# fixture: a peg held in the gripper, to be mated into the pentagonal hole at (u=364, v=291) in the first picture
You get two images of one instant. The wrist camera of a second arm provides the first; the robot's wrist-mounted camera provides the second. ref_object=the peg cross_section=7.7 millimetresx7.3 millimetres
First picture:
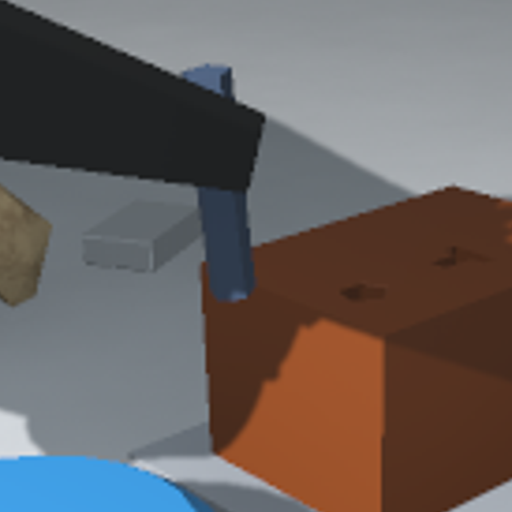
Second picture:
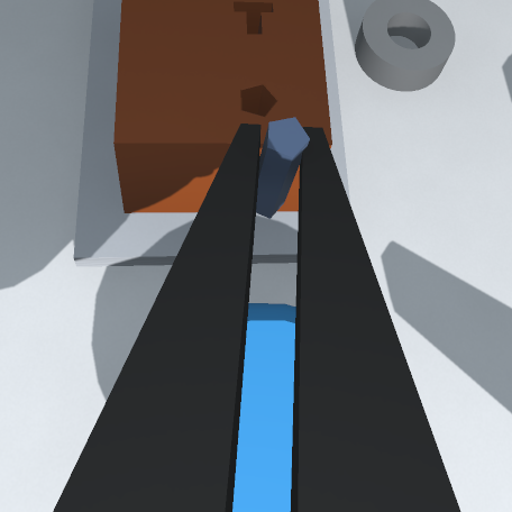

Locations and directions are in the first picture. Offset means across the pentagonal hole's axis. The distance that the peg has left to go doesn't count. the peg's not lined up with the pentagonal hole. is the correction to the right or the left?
to the right

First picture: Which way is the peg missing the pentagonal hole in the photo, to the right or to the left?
It's missing it to the left.

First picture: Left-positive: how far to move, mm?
-23 mm

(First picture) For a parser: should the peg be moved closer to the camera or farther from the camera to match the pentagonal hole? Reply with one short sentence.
It should be moved farther from the camera.

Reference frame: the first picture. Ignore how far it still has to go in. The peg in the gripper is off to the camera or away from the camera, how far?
To the camera, 19 mm.

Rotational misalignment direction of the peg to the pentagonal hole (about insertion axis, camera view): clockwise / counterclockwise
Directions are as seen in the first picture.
clockwise

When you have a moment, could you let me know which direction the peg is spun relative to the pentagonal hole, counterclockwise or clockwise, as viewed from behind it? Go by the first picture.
Clockwise

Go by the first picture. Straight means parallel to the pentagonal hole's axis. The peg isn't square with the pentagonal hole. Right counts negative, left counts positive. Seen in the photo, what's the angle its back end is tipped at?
4°

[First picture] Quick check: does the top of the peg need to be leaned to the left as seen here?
No.

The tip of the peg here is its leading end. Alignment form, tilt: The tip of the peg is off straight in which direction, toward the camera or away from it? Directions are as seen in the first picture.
The tip is off straight by 4° away from the camera.

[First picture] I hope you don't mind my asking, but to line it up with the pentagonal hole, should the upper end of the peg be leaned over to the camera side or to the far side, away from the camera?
Far side

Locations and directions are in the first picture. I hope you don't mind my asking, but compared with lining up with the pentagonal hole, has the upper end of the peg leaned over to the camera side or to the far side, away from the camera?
Camera side
